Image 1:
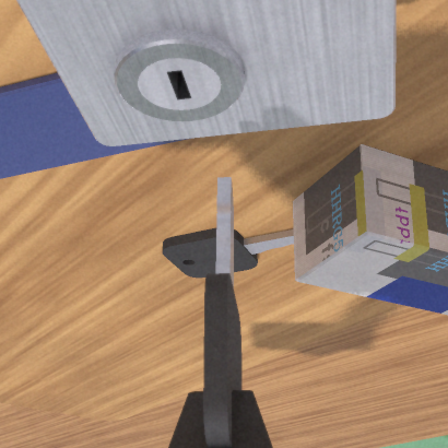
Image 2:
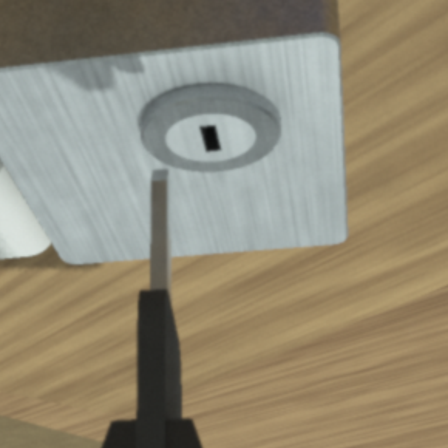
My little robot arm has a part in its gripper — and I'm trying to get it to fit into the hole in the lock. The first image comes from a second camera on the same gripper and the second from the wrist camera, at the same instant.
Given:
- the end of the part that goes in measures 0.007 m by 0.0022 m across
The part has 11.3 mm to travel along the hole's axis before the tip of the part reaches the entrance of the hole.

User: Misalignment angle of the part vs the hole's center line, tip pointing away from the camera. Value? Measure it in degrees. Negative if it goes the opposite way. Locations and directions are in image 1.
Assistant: 0.0

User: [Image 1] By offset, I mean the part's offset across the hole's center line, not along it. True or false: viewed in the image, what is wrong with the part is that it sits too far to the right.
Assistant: True

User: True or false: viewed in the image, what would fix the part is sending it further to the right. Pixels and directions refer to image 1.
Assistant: False

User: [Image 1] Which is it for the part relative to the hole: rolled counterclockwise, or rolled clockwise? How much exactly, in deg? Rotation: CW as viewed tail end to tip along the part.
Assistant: 4.7 deg clockwise

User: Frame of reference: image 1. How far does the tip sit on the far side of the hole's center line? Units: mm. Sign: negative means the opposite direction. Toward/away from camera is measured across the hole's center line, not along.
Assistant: 9.5

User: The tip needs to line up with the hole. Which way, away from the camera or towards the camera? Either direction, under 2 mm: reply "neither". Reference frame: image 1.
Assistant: towards

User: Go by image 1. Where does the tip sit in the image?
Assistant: (225,180)

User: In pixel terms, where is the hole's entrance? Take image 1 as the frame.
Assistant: (179,85)

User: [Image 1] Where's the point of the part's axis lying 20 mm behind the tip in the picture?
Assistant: (224,294)

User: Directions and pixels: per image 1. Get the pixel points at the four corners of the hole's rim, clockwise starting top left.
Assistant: (166,71), (181,69), (191,98), (177,99)

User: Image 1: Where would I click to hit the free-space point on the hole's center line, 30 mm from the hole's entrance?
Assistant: (175,259)

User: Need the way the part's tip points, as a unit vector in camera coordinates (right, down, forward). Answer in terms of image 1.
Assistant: [0.01, -0.93, 0.36]

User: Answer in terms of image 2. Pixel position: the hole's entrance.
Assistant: (210,138)

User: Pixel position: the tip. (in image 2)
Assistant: (161,173)

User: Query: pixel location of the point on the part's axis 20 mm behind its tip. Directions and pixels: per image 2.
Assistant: (161,313)

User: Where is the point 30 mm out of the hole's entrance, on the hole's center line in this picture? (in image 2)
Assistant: (214,332)

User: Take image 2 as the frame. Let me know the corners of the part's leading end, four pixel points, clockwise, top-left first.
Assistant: (152,169), (168,168), (170,176), (154,177)

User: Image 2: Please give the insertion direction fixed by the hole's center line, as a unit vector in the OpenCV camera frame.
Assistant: [0.01, -0.93, 0.36]

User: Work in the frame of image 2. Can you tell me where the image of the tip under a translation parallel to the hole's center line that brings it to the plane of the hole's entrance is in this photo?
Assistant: (161,100)

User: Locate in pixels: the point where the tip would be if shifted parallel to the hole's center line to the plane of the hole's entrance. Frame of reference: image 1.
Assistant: (225,121)
